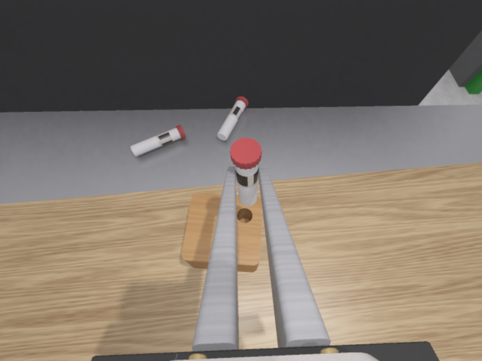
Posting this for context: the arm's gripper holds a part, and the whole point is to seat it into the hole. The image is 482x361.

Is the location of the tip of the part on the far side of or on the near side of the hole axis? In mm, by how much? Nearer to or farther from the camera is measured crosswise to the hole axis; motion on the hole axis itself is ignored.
Near side, 0.9 mm
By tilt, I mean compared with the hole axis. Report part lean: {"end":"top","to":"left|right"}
{"end":"top","to":"left"}
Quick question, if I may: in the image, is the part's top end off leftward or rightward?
It is off 2.1° leftward.
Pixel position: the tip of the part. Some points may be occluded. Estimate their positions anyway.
(248, 198)
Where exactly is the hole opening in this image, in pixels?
(244, 215)
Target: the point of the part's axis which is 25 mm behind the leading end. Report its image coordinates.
(247, 184)
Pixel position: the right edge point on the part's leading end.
(256, 198)
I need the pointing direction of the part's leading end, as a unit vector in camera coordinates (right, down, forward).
[0.04, 0.46, 0.89]
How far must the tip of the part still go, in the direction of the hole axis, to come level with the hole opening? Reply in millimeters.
Hard to tell at this size: roughly 23 to 49 mm. A closer look would help.
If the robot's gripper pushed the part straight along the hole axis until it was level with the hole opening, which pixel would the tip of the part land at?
(247, 216)
